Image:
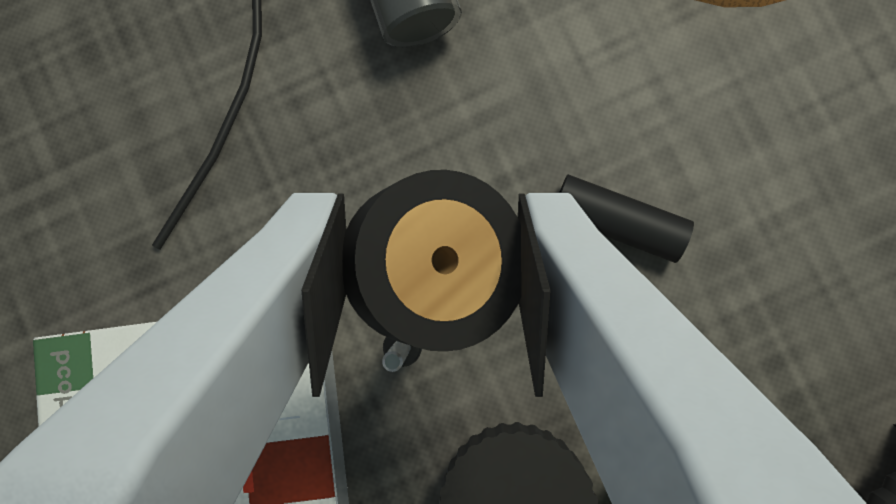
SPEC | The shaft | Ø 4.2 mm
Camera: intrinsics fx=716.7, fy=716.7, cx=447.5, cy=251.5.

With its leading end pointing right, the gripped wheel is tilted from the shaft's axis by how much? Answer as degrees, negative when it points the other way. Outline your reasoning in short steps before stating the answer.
Leading end at [419, 262]
10 mm back along its center line: [435, 261]
If it were straight, that would be at [416, 261]
The difference has a component of 18.0 px right
At about 5.8 px/mm, that's 18.0 / 5.8 = 3.1 mm
Its tail end leans asin(3.1 / 10) = 18° that way, so its leading end points left
So: -18

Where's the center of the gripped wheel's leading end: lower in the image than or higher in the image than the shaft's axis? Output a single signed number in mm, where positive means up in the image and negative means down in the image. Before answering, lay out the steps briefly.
Leading end at [419, 262], shaft at [392, 361]
Gap along the axis ≈ 15.3 mm
Pushed straight on, it lands at [422, 264]
Its miss has a component of 97.3 px up in the image
Scale that way ≈ 4.85 px/mm
Offset = 97.3 / 4.85 = 20.1 mm
So: 20.1

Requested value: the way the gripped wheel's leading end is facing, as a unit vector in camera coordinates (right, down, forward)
[-0.31, 0.04, 0.95]

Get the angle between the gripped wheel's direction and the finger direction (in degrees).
33

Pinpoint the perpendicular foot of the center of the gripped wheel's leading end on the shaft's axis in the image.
[385, 371]
